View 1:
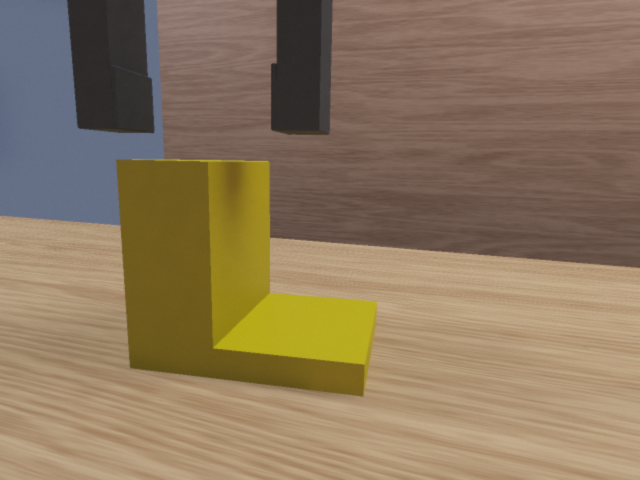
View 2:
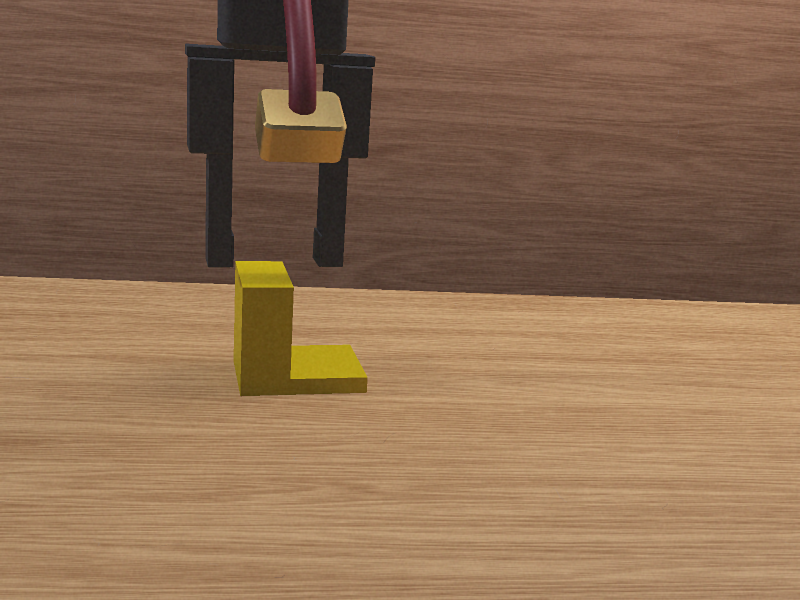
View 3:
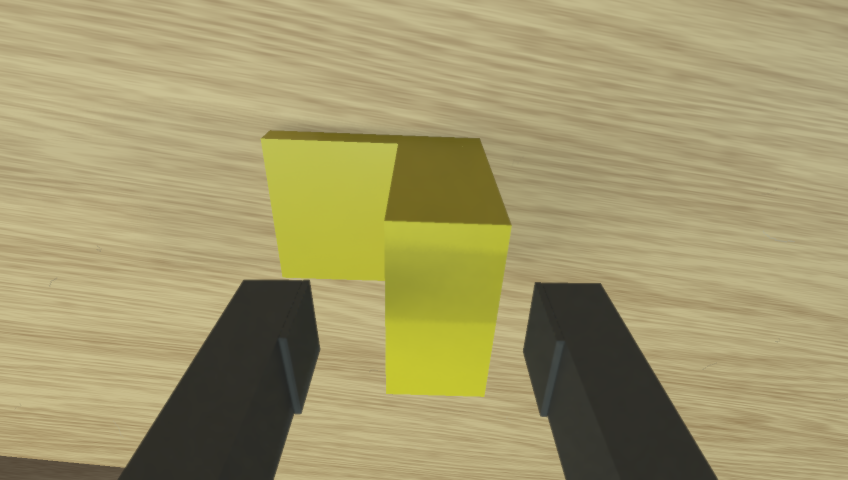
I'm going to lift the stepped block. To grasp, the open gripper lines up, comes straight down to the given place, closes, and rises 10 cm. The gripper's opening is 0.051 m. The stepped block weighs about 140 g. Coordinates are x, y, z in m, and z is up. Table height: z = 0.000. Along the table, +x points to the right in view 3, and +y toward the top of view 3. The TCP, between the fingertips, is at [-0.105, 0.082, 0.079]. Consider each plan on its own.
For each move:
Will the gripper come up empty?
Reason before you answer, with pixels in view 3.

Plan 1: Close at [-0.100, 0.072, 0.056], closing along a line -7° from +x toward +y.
Open fingertips: [354, 284] and [524, 300]
Their height above the table: 0.056 m
Way in: clear.
The fingers overlap it by 0.013 m from their tips.
Width at the pads: 0.031 m
Once gripped, the pads press on it head-on.
Weight: about 140 g
Center of mass: [415, 243], 0.008 m horizontally from the middle of where it's gripped
The pads can hold that.
Answer: No.

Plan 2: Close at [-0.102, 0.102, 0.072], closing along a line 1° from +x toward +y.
Open fingertips: [327, 231] and [548, 229]
Their height above the table: 0.072 m
Way in: clear.
Between the pads: nothing. They close 0.003 m short of it.
Answer: Yes.

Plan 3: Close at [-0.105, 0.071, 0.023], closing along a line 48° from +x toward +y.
Open fingertips: [378, 281] and [471, 191]
Their height above the table: 0.023 m
Way in: a finger hits the stepped block at [503, 275].
Answer: Yes.

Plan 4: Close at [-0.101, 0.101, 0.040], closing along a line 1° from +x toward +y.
Open fingertips: [351, 182] and [523, 180]
Their height above the table: 0.040 m
Way in: clear.
The fingers overlap it by 0.029 m from their tips.
Width at the pads: 0.029 m
Once gripped, the pads press on it head-on.
Weight: about 140 g
Center of mass: [415, 243], 0.027 m horizontally from the middle of where it's gripped
The pads can hold that.
Answer: No.

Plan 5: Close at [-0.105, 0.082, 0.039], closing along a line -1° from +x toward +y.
Open fingertips: [343, 233] and [502, 235]
Their height above the table: 0.039 m
Way in: clear.
The fingers overlap it by 0.030 m from their tips.
Width at the pads: 0.029 m
Once gripped, the pads press on it head-on.
Weight: about 140 g
Center of mass: [415, 243], 0.013 m horizontally from the middle of where it's gripped
The pads can hold that.
Answer: No.

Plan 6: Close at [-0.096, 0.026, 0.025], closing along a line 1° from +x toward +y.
Open fingertips: [383, 336] and [506, 335]
Their height above the table: 0.025 m
Way in: clear.
Between the pads: nothing. They close 0.005 m to the side of it.
Answer: Yes.
